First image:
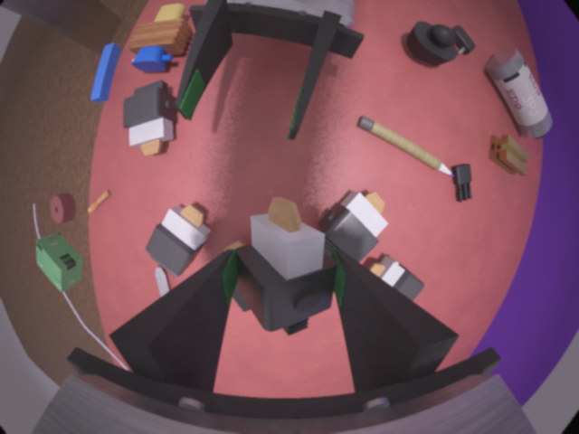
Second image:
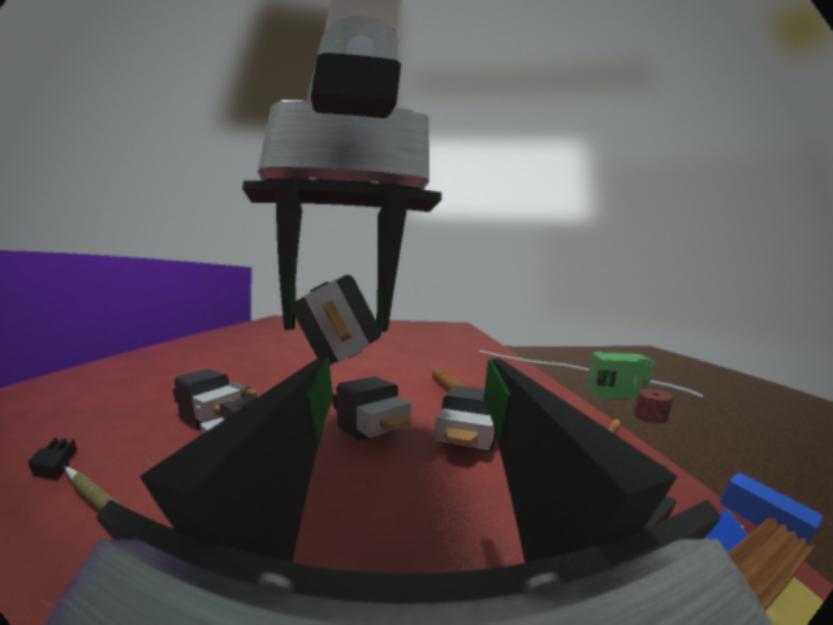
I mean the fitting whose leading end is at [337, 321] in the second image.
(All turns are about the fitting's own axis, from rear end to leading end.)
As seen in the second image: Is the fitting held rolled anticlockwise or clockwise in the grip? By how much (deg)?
Anticlockwise, 29 degrees

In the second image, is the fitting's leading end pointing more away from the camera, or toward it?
Toward

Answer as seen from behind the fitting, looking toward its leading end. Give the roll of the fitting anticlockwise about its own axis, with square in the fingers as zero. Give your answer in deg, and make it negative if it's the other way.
-29
